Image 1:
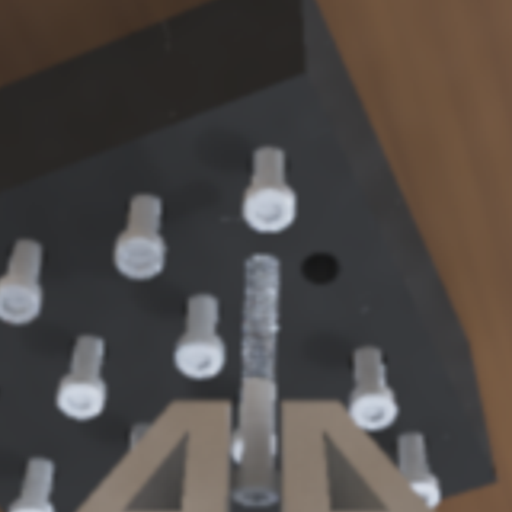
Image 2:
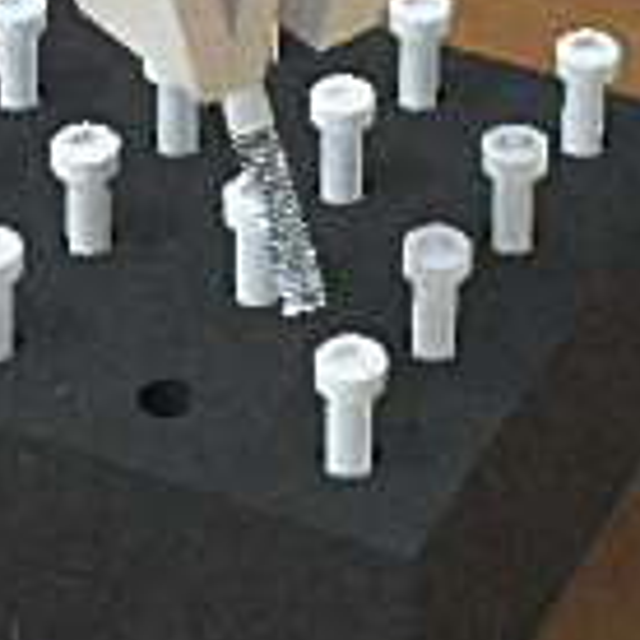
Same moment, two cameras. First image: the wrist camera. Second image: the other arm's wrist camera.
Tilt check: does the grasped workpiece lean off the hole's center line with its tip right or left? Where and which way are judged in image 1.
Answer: right

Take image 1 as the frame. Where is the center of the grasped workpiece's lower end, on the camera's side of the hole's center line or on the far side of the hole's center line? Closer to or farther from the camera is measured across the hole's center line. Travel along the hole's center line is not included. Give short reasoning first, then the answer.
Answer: Image 1: tip at [262, 262], hole at [320, 268]
Image 2: tip at [306, 305], hole at [167, 398]
Let g be the gap along the axis, d the offset away from image 1's camera, and s the offset to the right in image 1
s ≈ -5.8 mm
In image 1 it looks -1.0 mm out along the axis: 0.58 g + 0.82 d + 0.03 s = -1.0
In image 2 it looks 9.3 mm across the axis (right is positive): -0.64 d - 0.77 s = 9.3
Solving: g = 9.3 mm, d = -7.6 mm
So: camera's side

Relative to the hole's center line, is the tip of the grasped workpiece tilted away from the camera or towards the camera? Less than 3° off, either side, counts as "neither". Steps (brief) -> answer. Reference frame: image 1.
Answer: If it were straight, the grasped workpiece would be seen about 35° from end-on
It's seen about 63° from end-on
Its back end leans 63 - 35 = 28° away from the camera, so its tip points towards the camera
So: towards
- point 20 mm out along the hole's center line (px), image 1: [328, 393]
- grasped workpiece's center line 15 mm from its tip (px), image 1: [258, 409]
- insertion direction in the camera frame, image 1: [0.00, -0.57, 0.82]
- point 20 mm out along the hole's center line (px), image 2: [163, 157]
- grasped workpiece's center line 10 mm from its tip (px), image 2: [263, 163]
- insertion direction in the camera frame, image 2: [-0.03, 0.84, 0.54]
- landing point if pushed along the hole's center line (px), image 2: [305, 413]
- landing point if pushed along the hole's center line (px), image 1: [262, 210]
